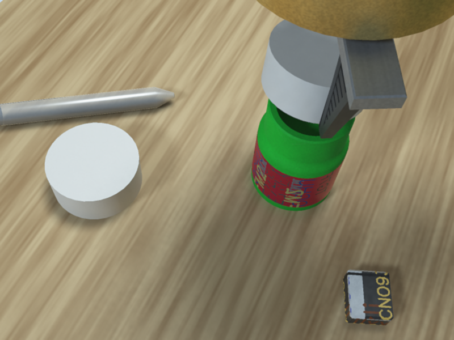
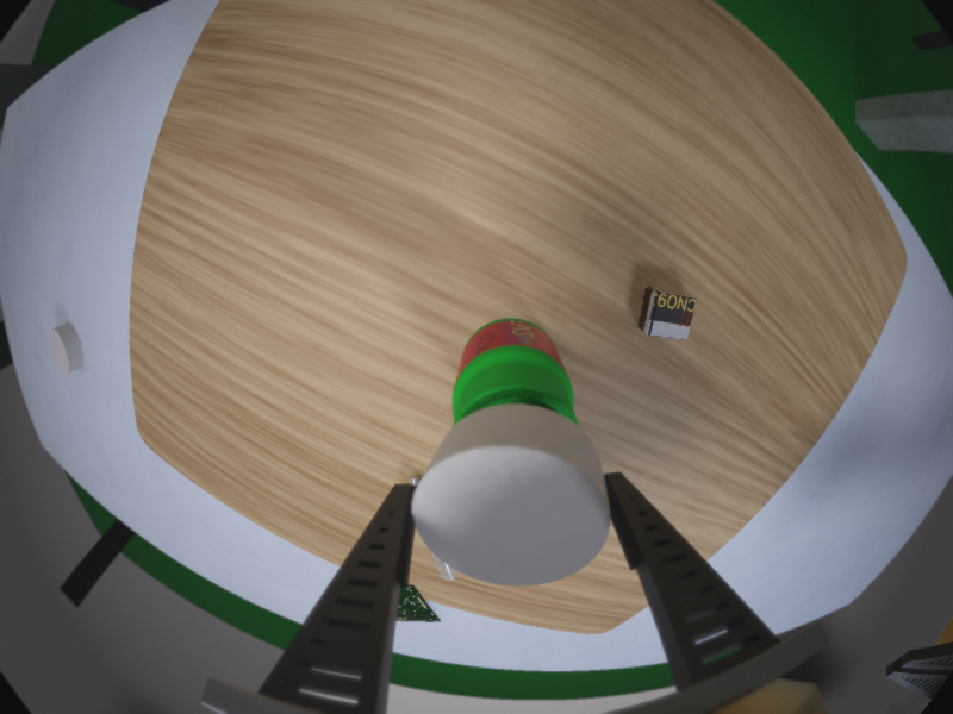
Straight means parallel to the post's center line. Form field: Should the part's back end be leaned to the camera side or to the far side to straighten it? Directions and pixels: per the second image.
The back end should be leaned 5° to the far side.
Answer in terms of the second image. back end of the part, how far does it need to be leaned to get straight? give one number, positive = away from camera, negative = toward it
+5°
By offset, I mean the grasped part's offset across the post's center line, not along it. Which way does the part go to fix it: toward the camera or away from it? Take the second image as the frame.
Toward the camera, 1 mm.
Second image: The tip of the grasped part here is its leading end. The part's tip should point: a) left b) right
a
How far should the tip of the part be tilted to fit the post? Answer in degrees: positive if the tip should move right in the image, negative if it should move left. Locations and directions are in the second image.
-7°
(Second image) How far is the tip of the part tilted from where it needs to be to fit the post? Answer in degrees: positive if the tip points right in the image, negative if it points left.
+7°
